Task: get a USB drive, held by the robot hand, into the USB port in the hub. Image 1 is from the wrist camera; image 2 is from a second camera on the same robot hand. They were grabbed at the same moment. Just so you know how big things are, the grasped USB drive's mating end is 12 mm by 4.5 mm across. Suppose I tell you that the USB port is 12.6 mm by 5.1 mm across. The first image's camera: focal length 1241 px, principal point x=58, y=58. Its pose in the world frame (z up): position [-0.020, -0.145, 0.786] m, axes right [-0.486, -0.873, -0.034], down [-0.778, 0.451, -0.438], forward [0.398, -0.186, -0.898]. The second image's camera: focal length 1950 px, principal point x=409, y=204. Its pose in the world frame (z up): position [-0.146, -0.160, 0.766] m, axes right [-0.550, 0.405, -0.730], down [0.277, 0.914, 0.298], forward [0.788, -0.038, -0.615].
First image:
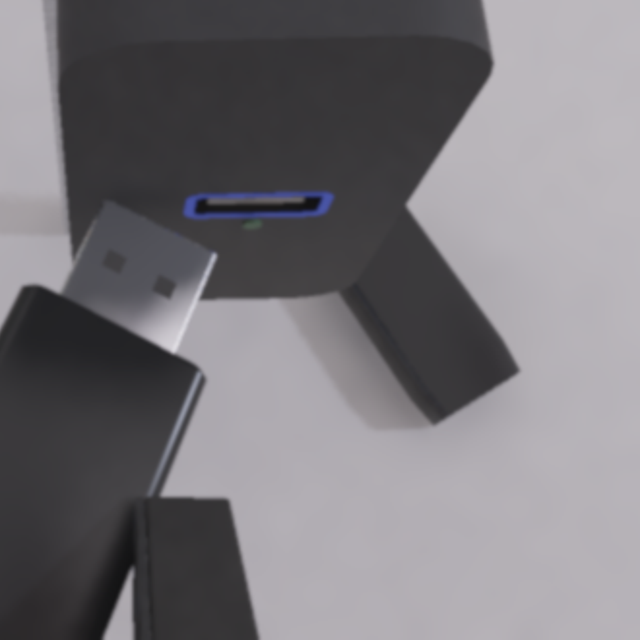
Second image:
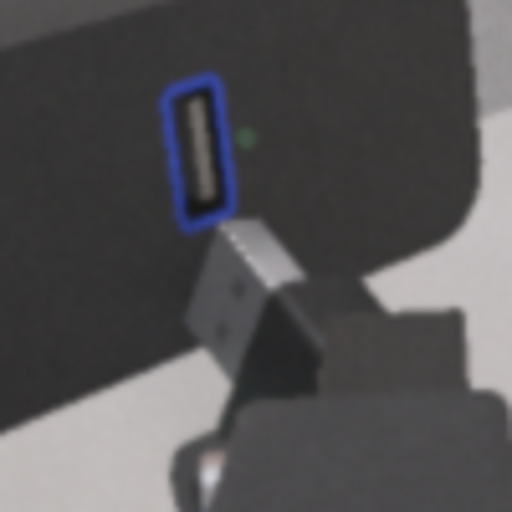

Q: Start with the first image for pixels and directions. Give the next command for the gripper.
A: Tilt the USB drive's tail end 24 deg to the right and 12 deg further from the camera, pivoting on its tip. Turn it 11 deg anticlockwise, as seen from its tail end. Move the USB drive 10.1 mm to the right and 2.7 mm further from the camera. Then slide it straight in.
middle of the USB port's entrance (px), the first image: x=257, y=205
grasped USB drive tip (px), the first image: x=156, y=233
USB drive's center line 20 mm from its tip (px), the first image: x=72, y=416
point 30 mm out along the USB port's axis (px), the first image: x=284, y=522
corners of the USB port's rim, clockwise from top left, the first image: x=196, y=197, x=324, y=195, x=316, y=212, x=193, y=214
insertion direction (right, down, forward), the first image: [-0.01, -0.90, 0.44]
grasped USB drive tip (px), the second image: x=220, y=268
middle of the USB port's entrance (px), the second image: x=199, y=153
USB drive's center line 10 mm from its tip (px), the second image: x=273, y=338
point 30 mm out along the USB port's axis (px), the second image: x=417, y=217
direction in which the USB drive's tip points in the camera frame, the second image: [-0.54, -0.61, 0.58]
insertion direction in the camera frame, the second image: [-0.68, -0.19, 0.71]
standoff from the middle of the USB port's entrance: 3.3 mm
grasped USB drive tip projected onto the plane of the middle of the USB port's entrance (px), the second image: x=199, y=261
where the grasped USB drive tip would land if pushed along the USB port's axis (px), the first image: x=154, y=201

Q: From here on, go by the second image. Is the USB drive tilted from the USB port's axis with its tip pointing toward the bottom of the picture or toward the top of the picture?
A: up

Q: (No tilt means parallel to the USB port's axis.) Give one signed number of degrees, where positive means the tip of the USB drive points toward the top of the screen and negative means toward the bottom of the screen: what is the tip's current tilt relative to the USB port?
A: 26
